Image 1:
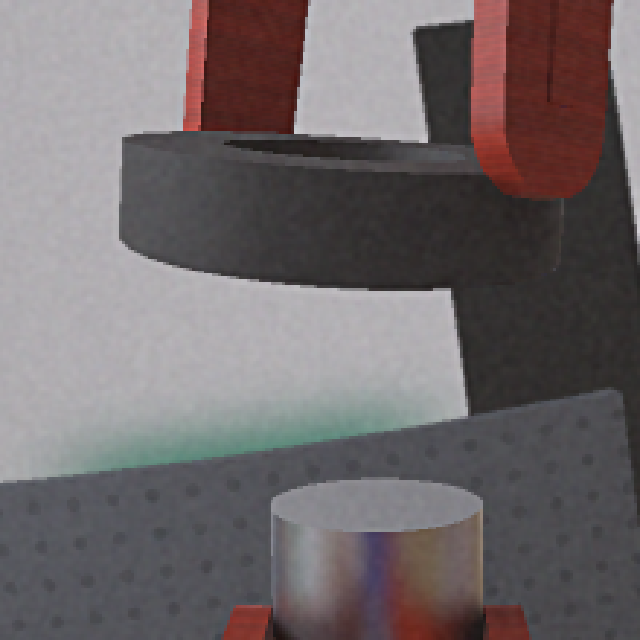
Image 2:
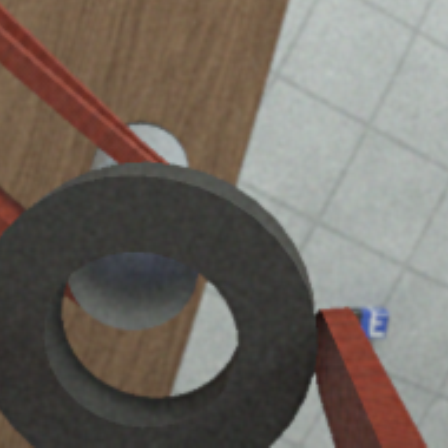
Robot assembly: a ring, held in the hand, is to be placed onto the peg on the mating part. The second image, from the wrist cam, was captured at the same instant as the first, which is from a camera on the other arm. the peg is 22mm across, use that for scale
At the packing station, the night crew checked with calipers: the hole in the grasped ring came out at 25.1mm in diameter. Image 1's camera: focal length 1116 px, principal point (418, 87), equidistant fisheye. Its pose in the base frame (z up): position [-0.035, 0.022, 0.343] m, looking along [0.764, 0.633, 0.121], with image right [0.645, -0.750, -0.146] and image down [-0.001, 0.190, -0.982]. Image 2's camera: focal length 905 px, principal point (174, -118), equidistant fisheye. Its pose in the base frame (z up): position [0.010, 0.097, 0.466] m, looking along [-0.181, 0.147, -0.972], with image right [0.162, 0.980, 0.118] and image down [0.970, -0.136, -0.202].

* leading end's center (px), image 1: (339, 246)
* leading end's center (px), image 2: (150, 317)
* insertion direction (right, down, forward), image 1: [0.01, 0.99, -0.11]
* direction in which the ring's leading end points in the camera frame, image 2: [0.12, 0.13, 0.98]
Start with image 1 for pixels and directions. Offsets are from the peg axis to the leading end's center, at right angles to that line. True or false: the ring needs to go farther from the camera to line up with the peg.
False
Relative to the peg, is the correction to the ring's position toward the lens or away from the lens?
Toward the lens
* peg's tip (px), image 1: (376, 503)
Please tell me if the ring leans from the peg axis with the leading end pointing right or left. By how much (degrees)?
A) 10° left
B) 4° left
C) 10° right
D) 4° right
B
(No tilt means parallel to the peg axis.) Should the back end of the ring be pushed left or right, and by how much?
Left, 4°
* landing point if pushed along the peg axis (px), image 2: (151, 260)
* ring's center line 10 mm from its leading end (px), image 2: (139, 343)
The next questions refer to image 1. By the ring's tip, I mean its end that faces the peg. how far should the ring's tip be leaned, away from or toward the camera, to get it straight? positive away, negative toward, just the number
-7°
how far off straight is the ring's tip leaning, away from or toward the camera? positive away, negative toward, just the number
+7°
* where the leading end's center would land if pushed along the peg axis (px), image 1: (342, 500)
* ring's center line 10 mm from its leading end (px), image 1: (344, 150)
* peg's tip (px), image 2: (132, 270)
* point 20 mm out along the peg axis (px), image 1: (374, 313)
